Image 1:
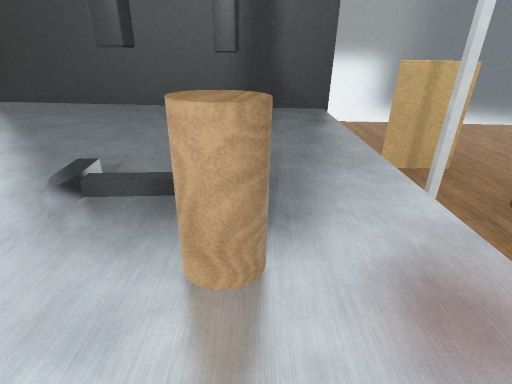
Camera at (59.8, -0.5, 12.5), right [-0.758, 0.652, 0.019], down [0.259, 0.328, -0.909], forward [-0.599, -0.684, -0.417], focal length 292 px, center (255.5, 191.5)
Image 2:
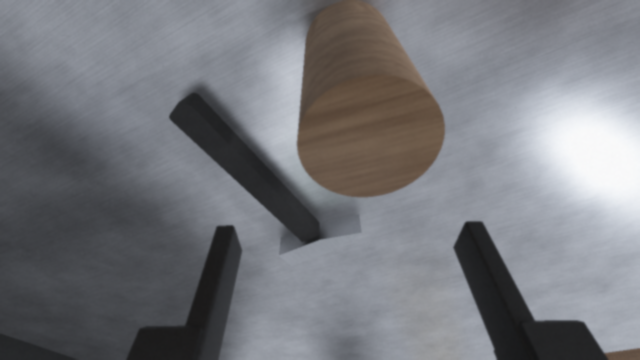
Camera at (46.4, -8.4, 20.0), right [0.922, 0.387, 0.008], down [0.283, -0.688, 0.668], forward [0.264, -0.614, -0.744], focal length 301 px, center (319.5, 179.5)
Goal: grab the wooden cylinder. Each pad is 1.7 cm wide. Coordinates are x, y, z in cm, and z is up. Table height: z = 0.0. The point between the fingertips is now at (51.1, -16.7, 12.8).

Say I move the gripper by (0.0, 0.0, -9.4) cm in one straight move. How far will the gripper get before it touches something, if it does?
About 8.8 cm

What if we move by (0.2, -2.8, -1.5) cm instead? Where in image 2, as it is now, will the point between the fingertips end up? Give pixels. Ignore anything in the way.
(324, 245)

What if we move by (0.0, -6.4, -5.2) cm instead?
(298, 227)

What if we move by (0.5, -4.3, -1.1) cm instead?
(317, 269)

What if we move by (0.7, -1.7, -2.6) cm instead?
(341, 216)
